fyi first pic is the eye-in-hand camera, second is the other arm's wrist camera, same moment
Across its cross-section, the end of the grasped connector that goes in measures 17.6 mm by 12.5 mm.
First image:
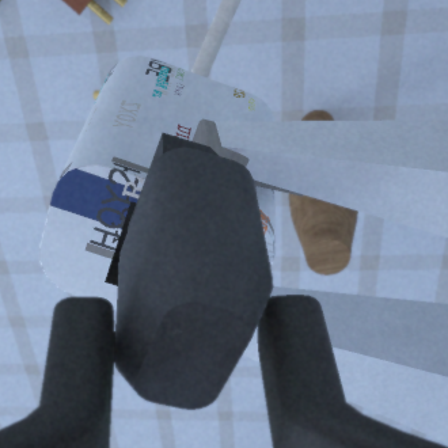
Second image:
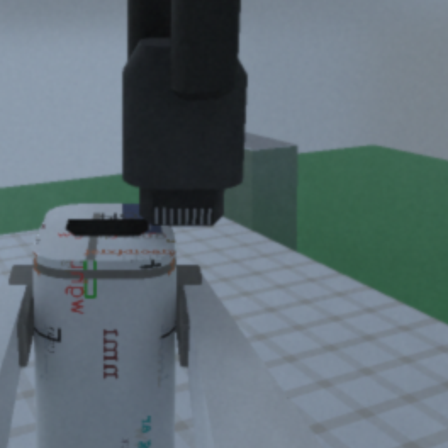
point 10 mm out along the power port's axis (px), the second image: (107, 181)
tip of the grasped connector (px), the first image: (182, 192)
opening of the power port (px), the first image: (152, 255)
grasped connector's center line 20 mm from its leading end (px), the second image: (182, 122)
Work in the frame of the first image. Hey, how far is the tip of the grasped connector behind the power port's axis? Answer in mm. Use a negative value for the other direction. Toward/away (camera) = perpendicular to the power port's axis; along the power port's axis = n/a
-15
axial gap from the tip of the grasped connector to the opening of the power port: 3 mm
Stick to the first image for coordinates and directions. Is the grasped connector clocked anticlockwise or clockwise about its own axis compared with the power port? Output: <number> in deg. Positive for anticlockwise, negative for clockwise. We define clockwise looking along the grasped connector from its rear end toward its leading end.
-1
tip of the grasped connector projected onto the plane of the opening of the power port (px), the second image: (180, 228)
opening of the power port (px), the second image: (107, 227)
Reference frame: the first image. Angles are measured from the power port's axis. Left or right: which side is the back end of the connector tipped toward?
Right
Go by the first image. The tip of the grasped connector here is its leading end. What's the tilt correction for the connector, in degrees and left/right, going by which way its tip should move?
8° right
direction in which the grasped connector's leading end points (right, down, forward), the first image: [-0.01, -0.68, 0.73]
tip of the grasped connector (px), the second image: (180, 214)
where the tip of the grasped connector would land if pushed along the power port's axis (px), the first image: (184, 182)
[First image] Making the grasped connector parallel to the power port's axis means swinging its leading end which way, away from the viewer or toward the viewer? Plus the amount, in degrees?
away, 1°
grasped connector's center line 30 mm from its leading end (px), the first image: (189, 322)
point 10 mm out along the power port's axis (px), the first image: (144, 290)
